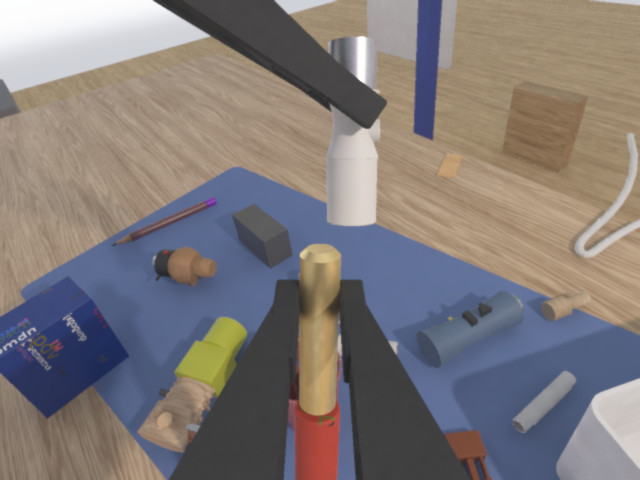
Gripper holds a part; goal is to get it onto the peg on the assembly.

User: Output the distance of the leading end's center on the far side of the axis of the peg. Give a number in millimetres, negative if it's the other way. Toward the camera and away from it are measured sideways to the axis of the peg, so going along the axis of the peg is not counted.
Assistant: 24

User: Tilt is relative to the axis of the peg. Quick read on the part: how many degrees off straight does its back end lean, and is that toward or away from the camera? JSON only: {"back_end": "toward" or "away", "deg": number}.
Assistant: {"back_end": "away", "deg": 6.2}

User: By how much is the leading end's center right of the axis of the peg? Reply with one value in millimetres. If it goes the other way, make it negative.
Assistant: 9

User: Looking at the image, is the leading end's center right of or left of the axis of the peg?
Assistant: right

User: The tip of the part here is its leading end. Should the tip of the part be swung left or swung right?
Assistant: It should be swung left.

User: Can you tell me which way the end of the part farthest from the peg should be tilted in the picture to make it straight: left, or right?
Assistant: Right

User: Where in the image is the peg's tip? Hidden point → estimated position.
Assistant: (320, 248)

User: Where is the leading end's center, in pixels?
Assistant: (351, 221)

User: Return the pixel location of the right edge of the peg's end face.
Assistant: (334, 249)

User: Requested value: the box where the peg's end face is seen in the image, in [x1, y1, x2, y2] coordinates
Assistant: [306, 243, 334, 253]

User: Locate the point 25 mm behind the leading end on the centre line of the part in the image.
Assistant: (351, 145)

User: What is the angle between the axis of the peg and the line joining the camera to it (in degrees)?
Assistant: 69.2

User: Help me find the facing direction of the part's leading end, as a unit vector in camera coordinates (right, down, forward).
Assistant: [0.01, 0.97, 0.23]

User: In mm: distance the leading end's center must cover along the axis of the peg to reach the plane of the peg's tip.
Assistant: 1 mm

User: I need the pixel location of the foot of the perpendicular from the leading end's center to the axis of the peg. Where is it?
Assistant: (320, 245)

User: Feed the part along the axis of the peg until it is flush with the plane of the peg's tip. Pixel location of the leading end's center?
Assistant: (351, 224)
